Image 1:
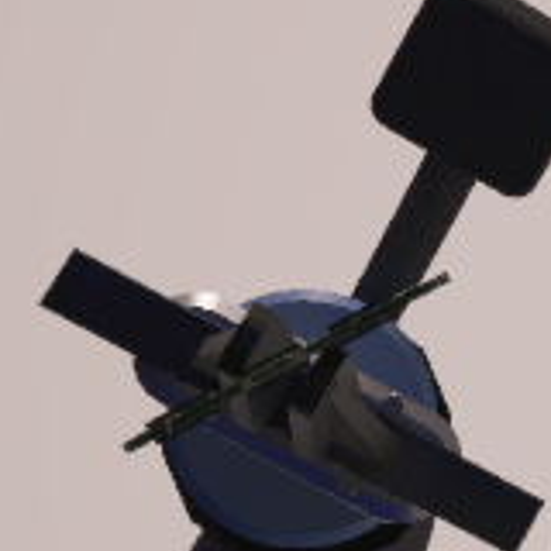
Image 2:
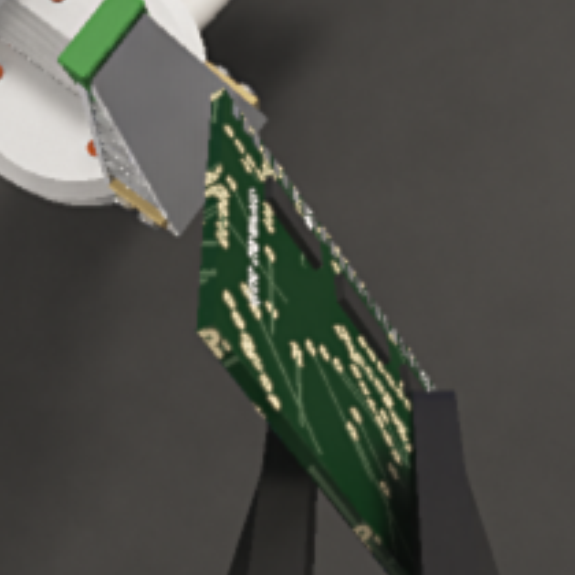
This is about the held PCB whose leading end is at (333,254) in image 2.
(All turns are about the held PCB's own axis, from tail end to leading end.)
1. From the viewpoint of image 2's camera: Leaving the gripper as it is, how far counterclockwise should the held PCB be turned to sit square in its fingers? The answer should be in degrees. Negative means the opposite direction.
-31
